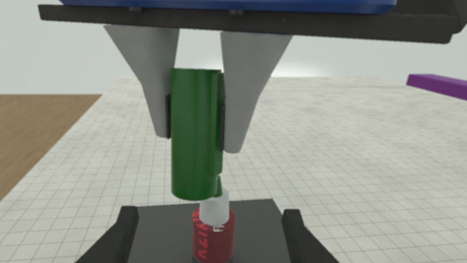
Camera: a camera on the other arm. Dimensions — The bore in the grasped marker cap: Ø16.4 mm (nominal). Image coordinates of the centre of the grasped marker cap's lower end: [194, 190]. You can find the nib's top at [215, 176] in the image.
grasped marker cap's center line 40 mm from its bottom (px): [195, 94]
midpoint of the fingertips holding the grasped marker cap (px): [196, 142]
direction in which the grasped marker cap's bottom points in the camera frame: [-0.03, 0.97, 0.25]
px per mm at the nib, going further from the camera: 1.0
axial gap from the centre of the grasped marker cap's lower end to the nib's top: 4 mm
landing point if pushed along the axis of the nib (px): [193, 199]
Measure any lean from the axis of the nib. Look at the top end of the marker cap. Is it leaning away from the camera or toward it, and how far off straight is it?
Away from the camera, 8 degrees
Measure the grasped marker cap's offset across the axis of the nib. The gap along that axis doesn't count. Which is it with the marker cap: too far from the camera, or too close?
Too close to the camera, 20 mm.
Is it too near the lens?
Yes
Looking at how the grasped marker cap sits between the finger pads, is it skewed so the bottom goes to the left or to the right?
right
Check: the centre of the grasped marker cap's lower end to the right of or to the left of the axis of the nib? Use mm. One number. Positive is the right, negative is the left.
-10
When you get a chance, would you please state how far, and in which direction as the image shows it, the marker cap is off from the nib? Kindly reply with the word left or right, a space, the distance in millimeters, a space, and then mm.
left 10 mm
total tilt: 8°
